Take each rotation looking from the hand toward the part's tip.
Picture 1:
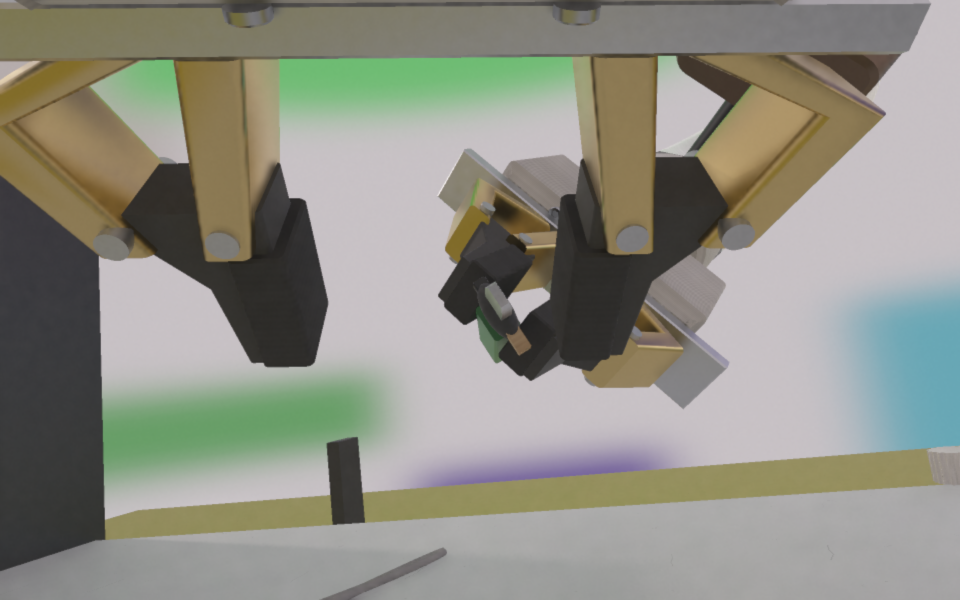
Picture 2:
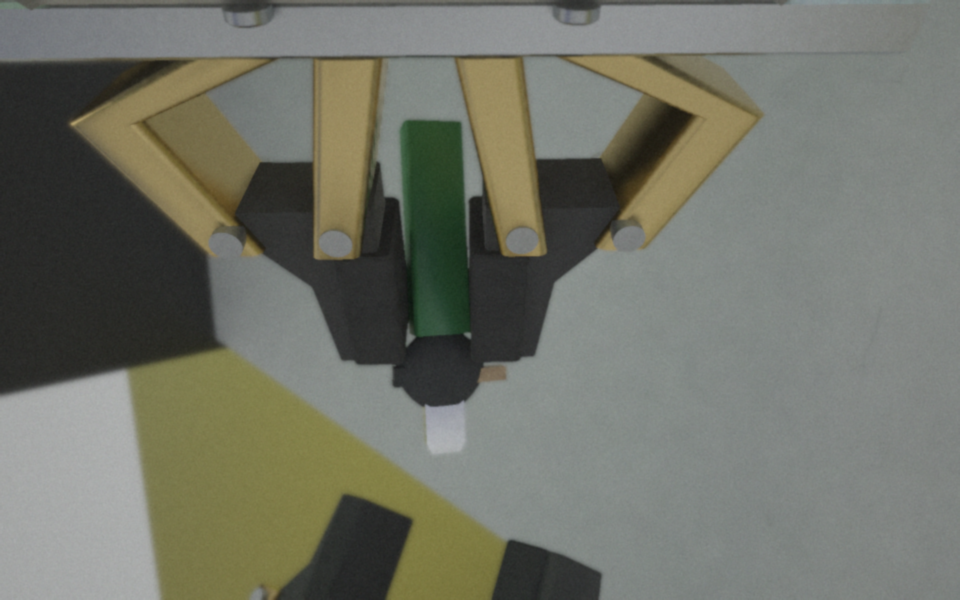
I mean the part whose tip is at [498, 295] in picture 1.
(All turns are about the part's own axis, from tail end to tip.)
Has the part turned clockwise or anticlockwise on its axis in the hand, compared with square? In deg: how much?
14° anticlockwise
